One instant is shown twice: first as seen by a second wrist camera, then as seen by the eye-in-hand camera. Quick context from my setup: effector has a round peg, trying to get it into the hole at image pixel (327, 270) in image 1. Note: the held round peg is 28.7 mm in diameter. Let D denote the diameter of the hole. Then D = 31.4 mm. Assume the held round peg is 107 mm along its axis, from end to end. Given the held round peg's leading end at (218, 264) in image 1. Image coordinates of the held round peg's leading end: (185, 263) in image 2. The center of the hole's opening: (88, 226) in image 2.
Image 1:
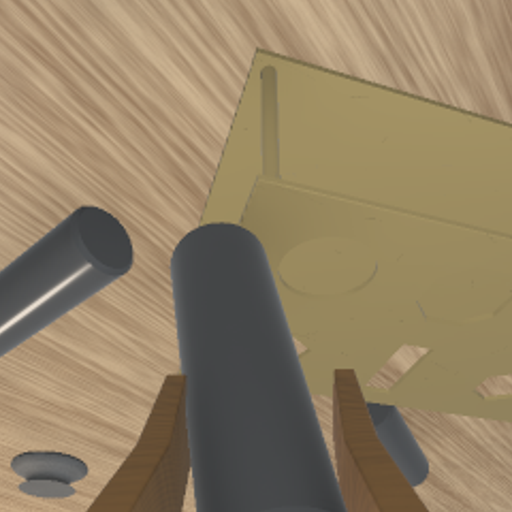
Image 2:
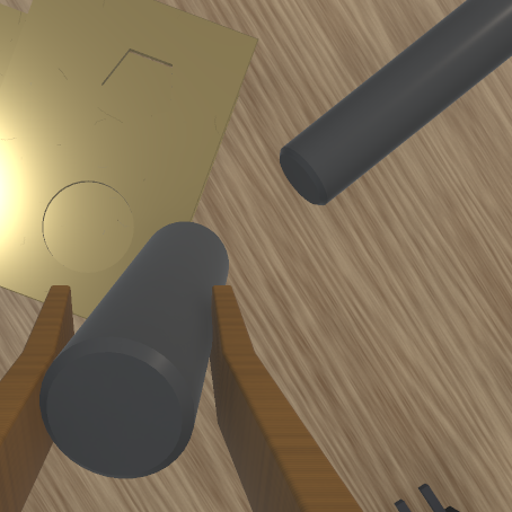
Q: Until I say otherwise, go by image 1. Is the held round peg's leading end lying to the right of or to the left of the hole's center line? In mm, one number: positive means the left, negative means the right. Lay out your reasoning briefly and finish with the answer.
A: Tip at (218, 264), hole at (327, 270)
Gap along the axis ≈ 6.7 mm
Pushed straight in, it lands at (218, 246)
Its miss has a component of 108.1 px to the left
Scale that way ≈ 3.23 px/mm
Offset = 108.1 / 3.23 = 33.5 mm
Answer: 33.5
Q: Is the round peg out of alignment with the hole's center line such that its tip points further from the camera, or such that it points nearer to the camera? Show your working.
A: If it were straight, the round peg would be seen about 51° from end-on
It's seen about 30° from end-on
Its back end leans 51 - 30 = 21° nearer to the camera, so its tip points further from the camera
Answer: Further
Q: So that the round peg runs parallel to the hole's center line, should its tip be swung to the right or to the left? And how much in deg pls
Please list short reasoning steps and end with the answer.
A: Tip at (218, 264)
50 mm back along its center line: (240, 369)
If it were straight, that would be at (215, 416)
The difference has a component of 30.5 px to the right
At about 3.93 px/mm, that's 30.5 / 3.93 = 7.8 mm
Its back end leans asin(7.8 / 50) = 9° that way, so its tip points to the left
Answer: 9° right
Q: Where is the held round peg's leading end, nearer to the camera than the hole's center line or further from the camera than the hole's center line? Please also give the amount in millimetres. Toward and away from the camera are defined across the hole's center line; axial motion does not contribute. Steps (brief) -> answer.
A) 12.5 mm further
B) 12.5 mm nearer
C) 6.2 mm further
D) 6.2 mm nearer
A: Tip at (218, 264), hole at (327, 270)
Gap along the axis ≈ 6.7 mm
Pushed straight in, it lands at (218, 246)
Its miss has a component of 26.4 px nearer to the camera
Scale that way ≈ 2.11 px/mm
Offset = 26.4 / 2.11 = 12.5 mm
Answer: B
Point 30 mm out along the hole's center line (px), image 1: (333, 351)
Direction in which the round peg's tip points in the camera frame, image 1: [-0.17, -0.68, 0.71]
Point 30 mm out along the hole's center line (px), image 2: (77, 210)
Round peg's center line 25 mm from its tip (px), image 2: (175, 284)
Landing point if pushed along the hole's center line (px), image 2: (185, 265)
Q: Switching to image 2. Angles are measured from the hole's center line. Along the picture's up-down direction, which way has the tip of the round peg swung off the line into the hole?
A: Upward
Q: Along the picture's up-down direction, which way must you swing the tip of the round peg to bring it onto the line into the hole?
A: Downward
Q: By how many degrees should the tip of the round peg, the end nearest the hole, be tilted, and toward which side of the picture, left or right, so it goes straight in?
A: 9° to the left
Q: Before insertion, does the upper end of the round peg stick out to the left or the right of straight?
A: left
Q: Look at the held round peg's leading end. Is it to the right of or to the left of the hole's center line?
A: Right
